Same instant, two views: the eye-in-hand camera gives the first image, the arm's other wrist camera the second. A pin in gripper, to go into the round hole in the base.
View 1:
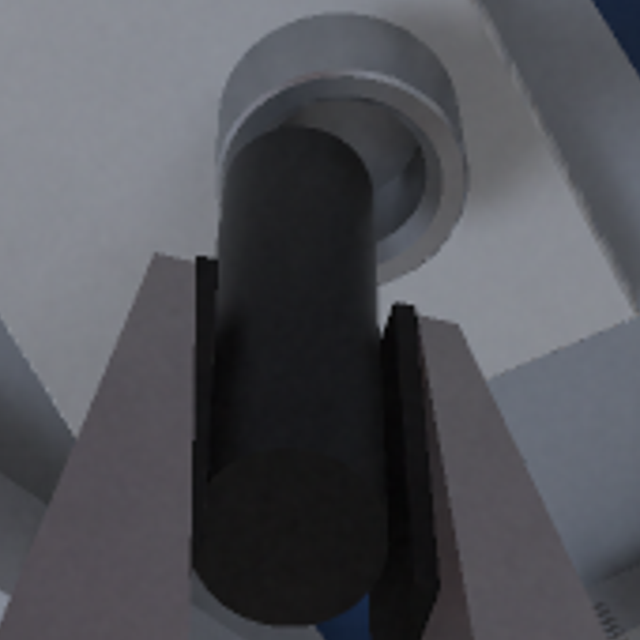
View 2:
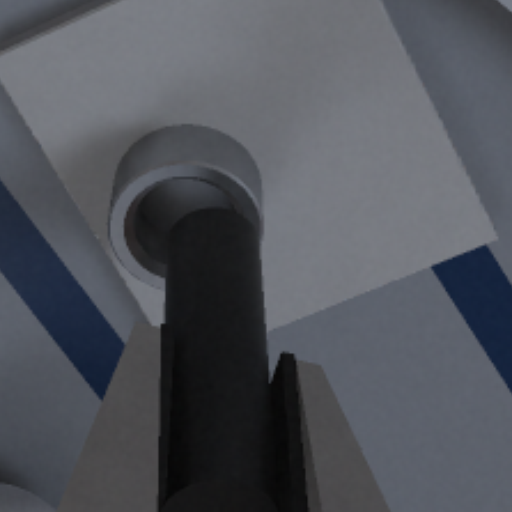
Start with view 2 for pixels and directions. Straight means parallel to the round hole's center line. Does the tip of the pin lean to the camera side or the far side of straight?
It leans to the camera side, by 5°.

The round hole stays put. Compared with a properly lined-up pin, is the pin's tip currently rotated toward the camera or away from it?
The tip is rotated 5° toward the camera.

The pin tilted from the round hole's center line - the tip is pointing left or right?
left

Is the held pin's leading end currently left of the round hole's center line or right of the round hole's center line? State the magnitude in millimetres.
right, 3.8 mm

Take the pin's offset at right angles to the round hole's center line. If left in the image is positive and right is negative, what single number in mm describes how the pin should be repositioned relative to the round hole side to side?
+3.8 mm

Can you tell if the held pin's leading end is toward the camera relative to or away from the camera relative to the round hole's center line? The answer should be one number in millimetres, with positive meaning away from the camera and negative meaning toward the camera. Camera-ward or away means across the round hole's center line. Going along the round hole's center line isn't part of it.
+0.4

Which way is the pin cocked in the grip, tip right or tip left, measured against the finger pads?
left
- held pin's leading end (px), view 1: x=297, y=196
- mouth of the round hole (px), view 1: x=342, y=184
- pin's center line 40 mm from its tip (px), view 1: x=288, y=524
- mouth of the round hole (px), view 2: x=185, y=230
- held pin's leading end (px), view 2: x=213, y=245
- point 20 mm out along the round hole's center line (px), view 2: x=179, y=330
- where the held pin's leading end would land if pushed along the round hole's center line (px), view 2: x=213, y=233
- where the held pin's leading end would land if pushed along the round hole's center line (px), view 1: x=297, y=178
